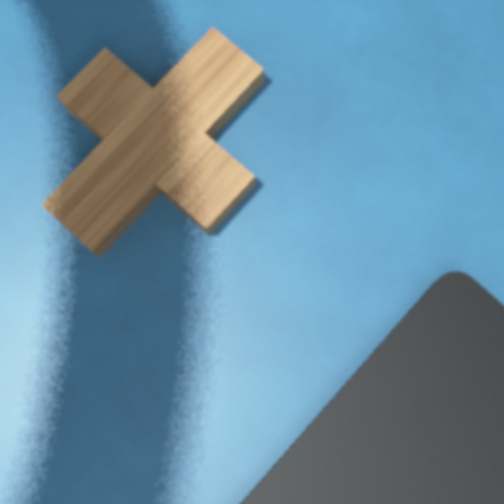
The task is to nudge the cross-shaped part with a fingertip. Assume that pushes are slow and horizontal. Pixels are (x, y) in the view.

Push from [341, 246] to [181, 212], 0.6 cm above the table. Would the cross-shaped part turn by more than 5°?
Yes
